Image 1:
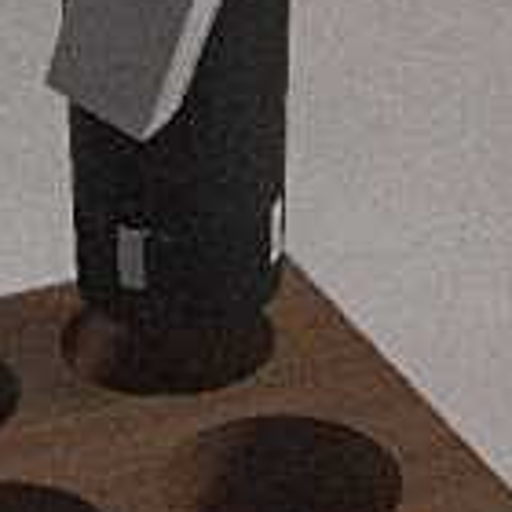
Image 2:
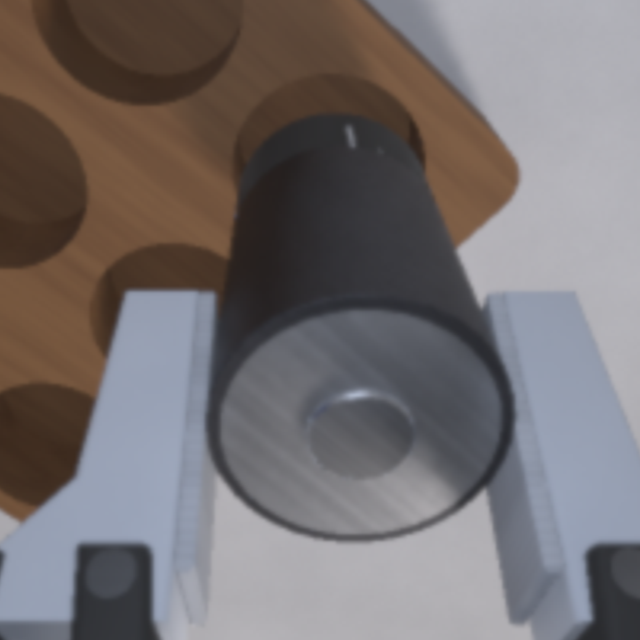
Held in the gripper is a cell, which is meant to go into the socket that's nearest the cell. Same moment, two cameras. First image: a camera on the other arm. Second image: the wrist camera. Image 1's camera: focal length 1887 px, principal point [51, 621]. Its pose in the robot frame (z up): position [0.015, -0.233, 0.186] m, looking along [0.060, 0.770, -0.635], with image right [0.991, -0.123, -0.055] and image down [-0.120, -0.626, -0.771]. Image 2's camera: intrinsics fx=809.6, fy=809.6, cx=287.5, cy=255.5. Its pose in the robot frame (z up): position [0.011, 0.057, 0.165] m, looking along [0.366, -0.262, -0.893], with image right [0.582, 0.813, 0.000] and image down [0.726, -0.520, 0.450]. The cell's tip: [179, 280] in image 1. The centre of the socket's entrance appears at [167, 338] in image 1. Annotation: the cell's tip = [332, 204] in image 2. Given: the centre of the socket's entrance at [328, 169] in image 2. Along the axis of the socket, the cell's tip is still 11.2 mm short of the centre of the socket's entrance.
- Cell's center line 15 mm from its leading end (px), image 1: [178, 194]
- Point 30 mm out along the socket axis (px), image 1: [164, 170]
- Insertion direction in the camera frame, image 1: [0.06, 0.77, 0.63]
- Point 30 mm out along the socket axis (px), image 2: [337, 240]
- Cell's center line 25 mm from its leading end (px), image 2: [340, 272]
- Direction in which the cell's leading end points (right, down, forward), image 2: [0.00, -0.45, 0.89]
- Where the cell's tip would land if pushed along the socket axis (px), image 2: [329, 180]
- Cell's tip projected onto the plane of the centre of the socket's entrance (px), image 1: [180, 340]

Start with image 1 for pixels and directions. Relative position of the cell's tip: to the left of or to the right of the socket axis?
Right

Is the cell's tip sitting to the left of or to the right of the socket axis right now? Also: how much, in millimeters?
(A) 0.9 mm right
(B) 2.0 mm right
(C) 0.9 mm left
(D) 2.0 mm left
B

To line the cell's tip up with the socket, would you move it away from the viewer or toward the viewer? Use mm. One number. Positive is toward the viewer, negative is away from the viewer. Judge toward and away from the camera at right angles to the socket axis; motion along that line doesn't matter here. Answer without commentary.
-0.8

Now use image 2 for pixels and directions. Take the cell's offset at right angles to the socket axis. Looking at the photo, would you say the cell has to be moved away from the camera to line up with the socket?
No

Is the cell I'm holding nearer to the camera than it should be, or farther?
It's farther than it should be.
